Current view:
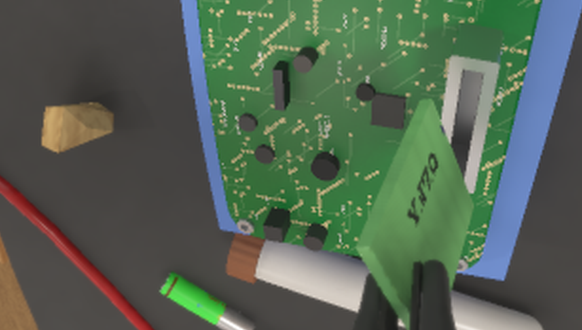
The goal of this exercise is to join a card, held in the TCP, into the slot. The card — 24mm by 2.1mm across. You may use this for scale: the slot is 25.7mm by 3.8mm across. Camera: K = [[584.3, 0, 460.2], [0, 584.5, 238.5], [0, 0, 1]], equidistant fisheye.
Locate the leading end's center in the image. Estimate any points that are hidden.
(449, 155)
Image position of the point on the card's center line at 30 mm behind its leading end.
(401, 295)
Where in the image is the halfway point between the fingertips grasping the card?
(407, 272)
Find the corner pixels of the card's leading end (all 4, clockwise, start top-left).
(420, 99), (432, 97), (474, 205), (463, 205)
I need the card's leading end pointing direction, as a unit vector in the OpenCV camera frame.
[0.20, -0.74, 0.65]
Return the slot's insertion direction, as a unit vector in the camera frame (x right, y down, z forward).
[0.11, -0.71, 0.70]
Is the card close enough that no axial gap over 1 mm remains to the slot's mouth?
No
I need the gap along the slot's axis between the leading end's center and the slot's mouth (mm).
9.9 mm
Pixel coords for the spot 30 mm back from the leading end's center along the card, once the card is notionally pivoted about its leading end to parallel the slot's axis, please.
(421, 290)
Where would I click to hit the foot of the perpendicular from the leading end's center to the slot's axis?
(457, 162)
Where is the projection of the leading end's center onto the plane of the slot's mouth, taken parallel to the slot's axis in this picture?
(455, 123)
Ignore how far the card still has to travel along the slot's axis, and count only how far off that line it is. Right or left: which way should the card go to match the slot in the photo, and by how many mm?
Right, 1.6 mm
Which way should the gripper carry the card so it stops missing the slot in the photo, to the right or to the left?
It should carry it to the right.
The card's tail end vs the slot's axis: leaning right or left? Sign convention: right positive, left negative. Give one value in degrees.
-5
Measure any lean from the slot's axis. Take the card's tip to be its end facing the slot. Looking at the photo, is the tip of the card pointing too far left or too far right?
It's pointing too far right.
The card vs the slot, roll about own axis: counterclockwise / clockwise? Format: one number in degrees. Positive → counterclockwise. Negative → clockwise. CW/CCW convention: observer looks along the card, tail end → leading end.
25
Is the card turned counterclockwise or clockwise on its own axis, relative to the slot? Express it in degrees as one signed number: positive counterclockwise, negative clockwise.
25
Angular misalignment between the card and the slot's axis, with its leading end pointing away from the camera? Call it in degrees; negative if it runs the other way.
-4
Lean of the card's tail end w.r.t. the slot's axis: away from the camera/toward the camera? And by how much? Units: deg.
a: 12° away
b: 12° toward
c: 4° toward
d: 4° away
d
